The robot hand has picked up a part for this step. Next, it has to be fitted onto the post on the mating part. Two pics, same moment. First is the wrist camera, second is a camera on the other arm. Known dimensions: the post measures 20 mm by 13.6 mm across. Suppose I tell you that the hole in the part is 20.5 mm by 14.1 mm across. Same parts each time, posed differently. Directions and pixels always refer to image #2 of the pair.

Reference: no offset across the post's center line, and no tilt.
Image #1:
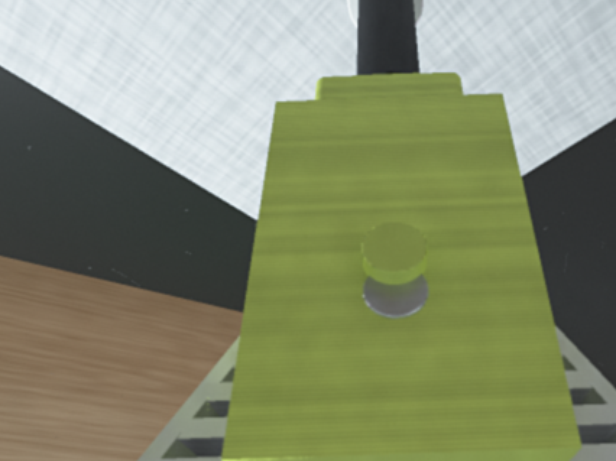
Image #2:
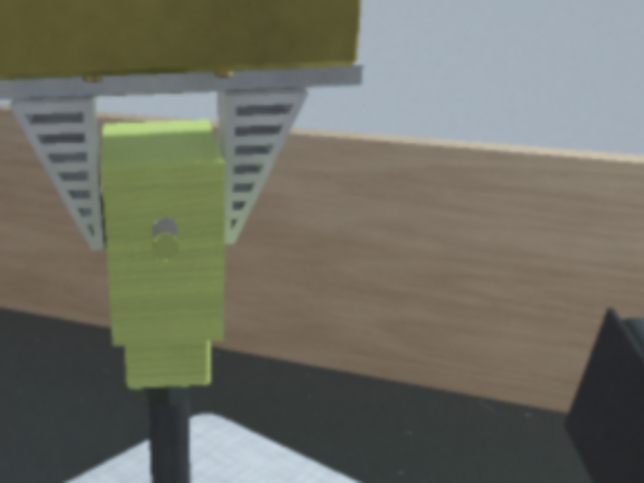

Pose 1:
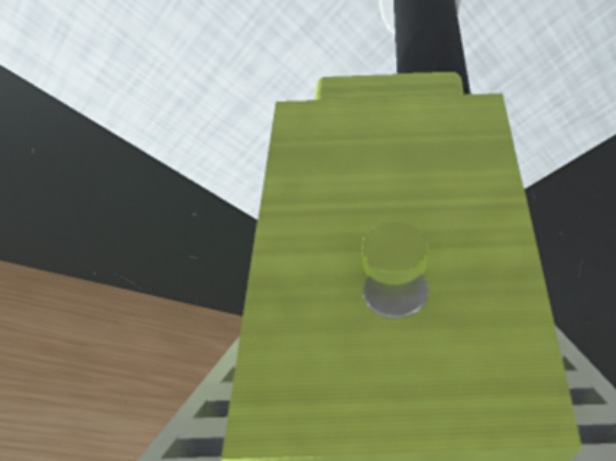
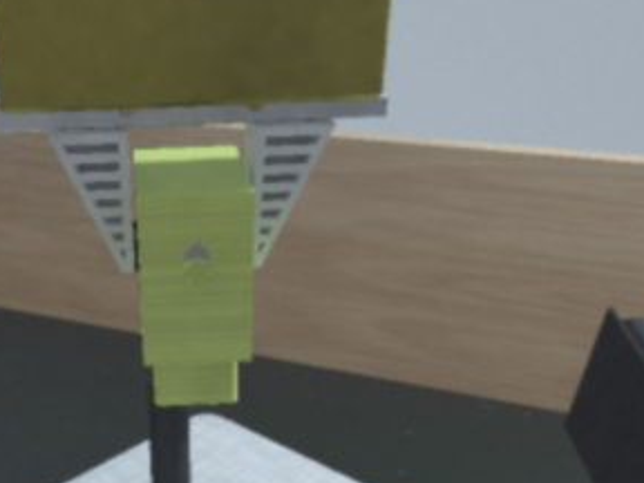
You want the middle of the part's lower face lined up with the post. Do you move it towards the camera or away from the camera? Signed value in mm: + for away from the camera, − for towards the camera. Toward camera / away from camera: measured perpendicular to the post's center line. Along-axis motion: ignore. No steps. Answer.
-5.0
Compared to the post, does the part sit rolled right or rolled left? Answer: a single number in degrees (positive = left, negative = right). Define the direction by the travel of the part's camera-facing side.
0
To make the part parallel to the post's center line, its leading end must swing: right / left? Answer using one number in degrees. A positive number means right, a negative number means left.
0
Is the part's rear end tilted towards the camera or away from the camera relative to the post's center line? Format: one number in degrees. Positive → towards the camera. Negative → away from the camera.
0
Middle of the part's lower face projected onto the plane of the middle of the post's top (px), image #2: (193, 382)

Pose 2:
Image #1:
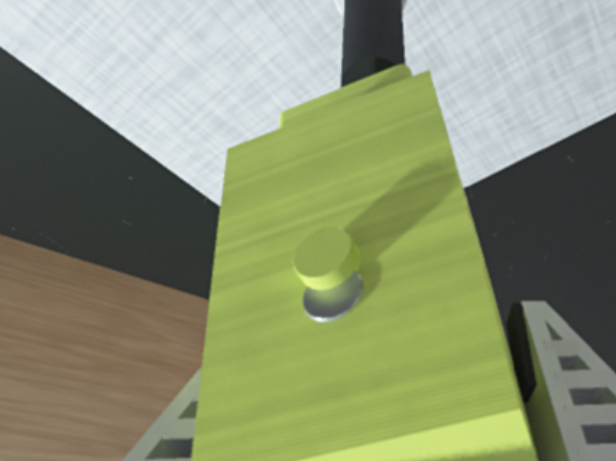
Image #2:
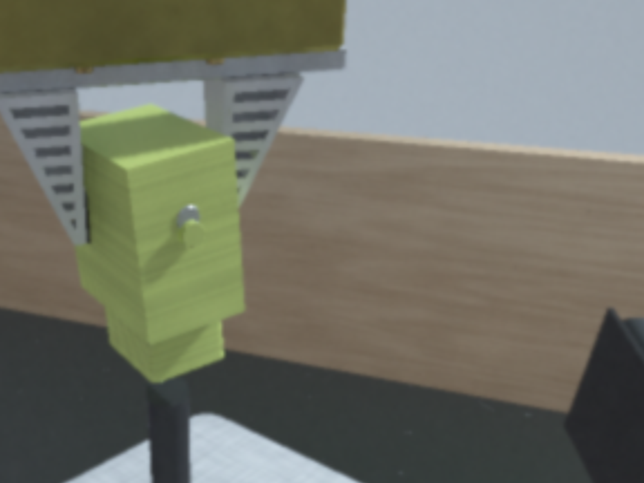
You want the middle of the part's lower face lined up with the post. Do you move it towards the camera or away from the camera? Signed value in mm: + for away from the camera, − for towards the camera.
-2.8
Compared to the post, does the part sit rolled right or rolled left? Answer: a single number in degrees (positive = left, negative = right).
-26
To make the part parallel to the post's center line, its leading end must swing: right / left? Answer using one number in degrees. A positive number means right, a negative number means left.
-4
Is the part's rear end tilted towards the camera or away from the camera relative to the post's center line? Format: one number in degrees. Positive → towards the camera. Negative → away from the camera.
4
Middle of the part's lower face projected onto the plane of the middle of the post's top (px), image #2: (166, 386)

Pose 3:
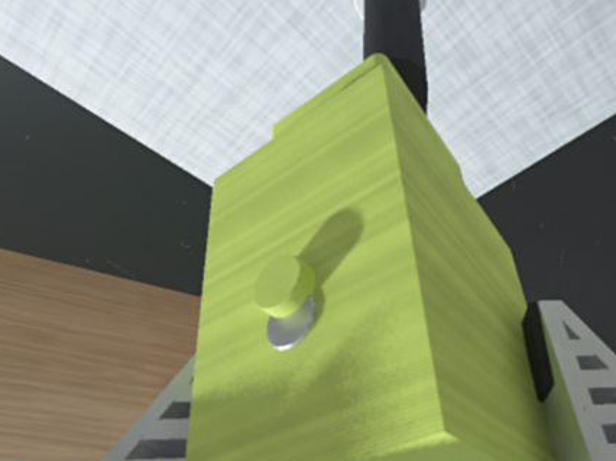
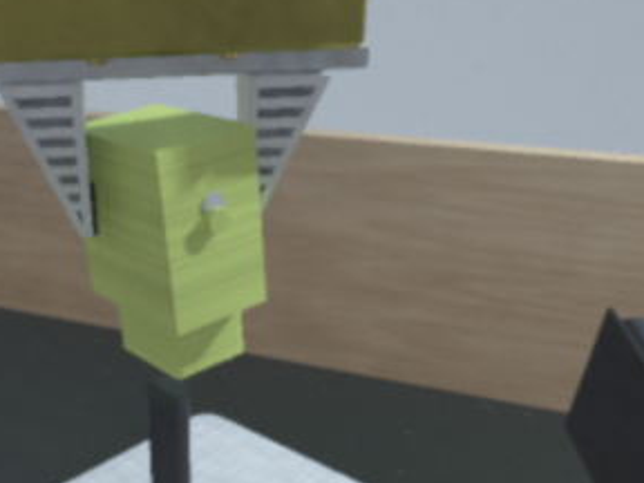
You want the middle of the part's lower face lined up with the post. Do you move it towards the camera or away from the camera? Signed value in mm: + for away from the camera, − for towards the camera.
-0.3
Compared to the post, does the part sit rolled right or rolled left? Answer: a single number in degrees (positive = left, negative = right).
-32
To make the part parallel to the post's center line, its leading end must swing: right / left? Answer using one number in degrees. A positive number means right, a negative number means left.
-5
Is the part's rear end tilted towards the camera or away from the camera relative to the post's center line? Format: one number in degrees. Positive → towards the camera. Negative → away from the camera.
0
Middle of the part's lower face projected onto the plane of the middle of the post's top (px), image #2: (183, 389)
